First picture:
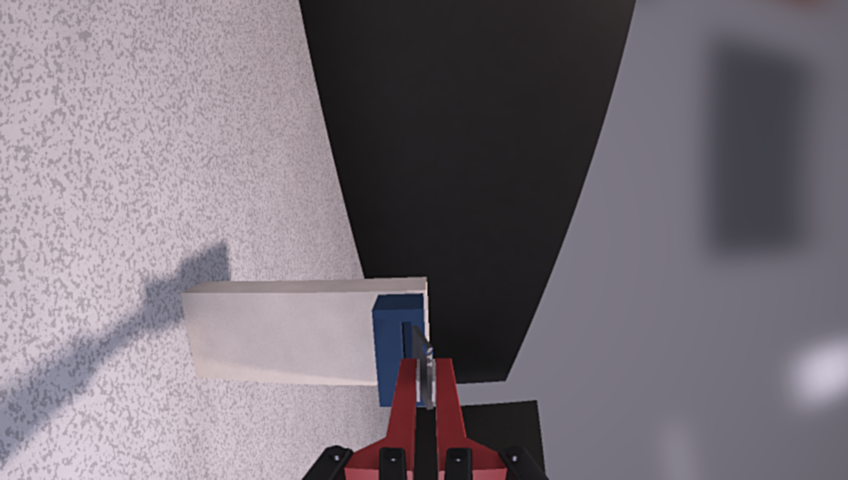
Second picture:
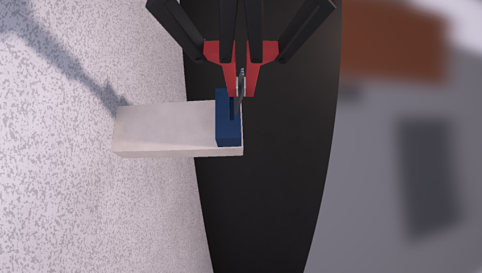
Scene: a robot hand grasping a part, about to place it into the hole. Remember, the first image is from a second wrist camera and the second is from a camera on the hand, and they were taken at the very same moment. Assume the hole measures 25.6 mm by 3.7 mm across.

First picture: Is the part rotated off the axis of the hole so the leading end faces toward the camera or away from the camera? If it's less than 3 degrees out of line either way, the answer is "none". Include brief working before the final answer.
Leading end at (414, 352)
30 mm back along its center line: (428, 377)
If it were straight, that would be at (412, 385)
The difference has a component of 8.6 px toward the camera
At about 2.43 px/mm, that's 8.6 / 2.43 = 3.5 mm
Its rear end leans asin(3.5 / 30) = 7° that way, so its leading end points away from the camera
=> away
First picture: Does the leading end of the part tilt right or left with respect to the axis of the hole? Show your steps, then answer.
Leading end at (414, 352)
30 mm back along its center line: (428, 377)
If it were straight, that would be at (412, 385)
The difference has a component of 15.2 px right
At about 2.79 px/mm, that's 15.2 / 2.79 = 5.4 mm
Its rear end leans asin(5.4 / 30) = 10° that way, so its leading end points left
=> left
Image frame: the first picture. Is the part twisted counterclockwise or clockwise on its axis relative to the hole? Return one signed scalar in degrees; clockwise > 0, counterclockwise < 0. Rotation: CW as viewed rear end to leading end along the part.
2
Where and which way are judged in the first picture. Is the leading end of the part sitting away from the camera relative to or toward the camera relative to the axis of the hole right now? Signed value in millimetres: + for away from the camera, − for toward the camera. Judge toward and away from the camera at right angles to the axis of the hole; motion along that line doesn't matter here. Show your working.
The first picture: leading end at (414, 352), hole at (407, 350)
The second picture: leading end at (235, 103), hole at (231, 106)
Let g be the gap along the axis, d the offset away from the first picture's camera, and s the offset to the right in the first picture
s ≈ 3.4 mm
In the first picture it looks 0.6 mm out along the axis: 0.4 g + 0.92 d - 0.02 s = 0.6
In the second picture it looks 2.4 mm out along the axis: 0.45 g - 0.88 d - 0.16 s = 2.4
Solving: g = 4.3 mm, d = -1.1 mm
=> -1.1
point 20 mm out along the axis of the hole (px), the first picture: (404, 370)
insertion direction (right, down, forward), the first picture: [0.01, -0.15, 0.99]
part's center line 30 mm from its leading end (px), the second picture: (242, 81)
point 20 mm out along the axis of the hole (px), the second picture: (230, 94)
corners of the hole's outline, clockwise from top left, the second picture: (229, 93), (233, 93), (233, 119), (229, 119)
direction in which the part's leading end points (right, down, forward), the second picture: [-0.19, 0.42, 0.89]
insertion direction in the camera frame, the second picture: [0.00, 0.33, 0.94]
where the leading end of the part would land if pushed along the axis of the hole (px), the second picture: (235, 105)
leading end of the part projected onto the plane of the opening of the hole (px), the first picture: (415, 348)
